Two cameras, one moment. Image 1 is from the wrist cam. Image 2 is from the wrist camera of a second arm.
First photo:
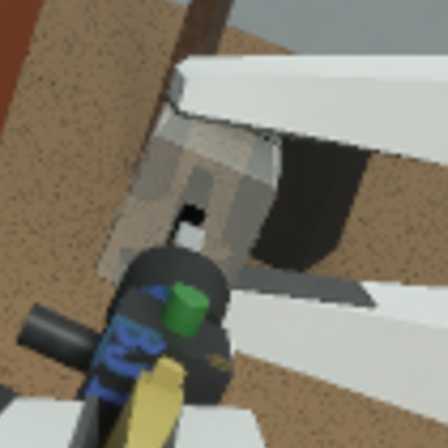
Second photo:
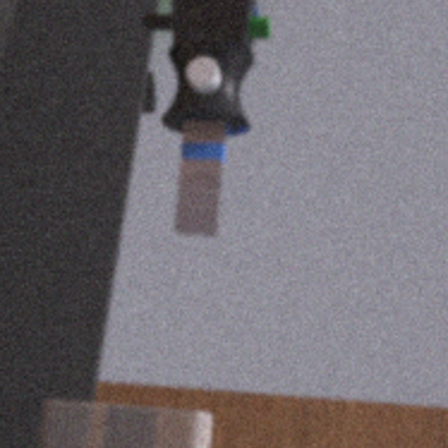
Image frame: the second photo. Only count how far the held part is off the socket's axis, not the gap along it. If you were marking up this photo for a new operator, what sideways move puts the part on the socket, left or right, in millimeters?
Left, 6.8 mm

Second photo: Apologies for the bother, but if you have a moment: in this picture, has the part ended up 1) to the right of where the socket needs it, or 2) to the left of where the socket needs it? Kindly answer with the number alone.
1
